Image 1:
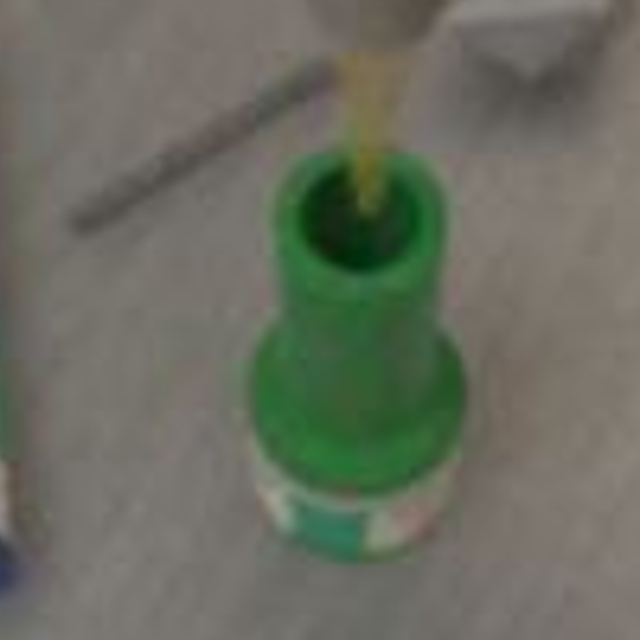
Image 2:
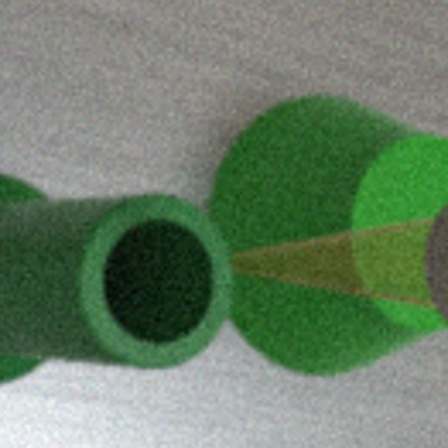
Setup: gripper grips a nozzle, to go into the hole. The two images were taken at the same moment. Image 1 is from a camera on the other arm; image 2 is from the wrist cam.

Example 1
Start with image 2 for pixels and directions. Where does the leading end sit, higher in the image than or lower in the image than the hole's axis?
higher

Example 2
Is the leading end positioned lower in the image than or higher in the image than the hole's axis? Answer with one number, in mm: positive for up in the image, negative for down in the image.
2

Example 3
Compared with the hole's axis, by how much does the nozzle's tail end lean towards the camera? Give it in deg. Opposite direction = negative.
0

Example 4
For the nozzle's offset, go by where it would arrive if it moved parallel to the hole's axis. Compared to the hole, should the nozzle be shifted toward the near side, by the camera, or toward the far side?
Toward the near side, 4 mm.

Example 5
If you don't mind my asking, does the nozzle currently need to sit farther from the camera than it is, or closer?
closer
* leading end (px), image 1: (369, 207)
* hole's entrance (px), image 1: (360, 217)
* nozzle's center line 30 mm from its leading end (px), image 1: (373, 49)
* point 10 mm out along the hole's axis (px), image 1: (361, 171)
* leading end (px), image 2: (237, 262)
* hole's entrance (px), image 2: (159, 281)
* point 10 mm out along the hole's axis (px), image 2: (208, 282)
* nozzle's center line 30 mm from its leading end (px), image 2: (413, 262)
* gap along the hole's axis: 10 mm
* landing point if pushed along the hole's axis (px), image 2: (189, 262)
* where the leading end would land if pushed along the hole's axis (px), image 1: (367, 251)

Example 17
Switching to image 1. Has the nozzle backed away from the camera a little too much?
No

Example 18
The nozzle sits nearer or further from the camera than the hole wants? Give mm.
Nearer, 4 mm.
